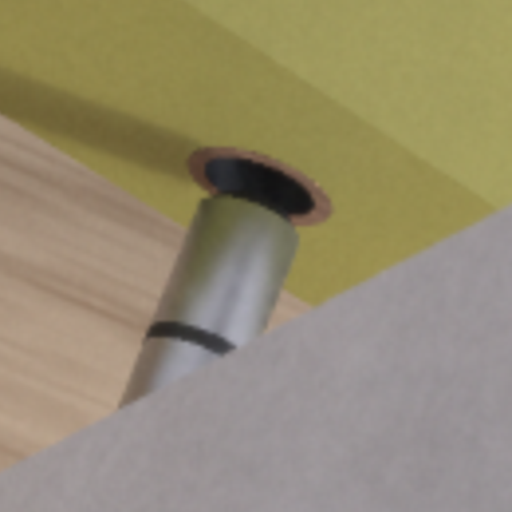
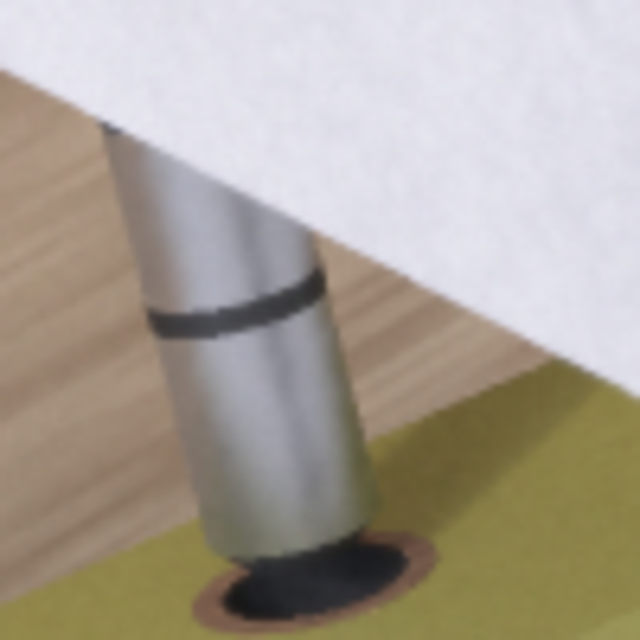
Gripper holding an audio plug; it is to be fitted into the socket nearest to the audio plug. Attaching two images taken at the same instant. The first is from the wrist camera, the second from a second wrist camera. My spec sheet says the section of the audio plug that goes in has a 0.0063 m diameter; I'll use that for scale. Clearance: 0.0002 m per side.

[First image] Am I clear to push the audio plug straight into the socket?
Yes. It's lined up and straight, so slide it straight in.
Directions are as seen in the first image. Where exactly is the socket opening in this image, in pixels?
[259, 186]
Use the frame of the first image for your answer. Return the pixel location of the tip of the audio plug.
[254, 209]
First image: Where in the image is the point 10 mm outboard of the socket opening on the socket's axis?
[200, 340]
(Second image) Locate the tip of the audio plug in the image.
[300, 547]
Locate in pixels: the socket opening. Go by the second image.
[314, 582]
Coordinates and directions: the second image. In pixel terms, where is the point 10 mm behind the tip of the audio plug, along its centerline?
[232, 280]
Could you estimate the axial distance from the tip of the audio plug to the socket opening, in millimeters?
1
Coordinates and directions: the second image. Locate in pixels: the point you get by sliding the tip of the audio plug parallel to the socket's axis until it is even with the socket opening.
[309, 584]
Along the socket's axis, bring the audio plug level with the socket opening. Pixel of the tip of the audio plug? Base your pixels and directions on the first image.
[262, 188]
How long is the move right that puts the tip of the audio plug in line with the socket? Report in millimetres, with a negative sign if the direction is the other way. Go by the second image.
0
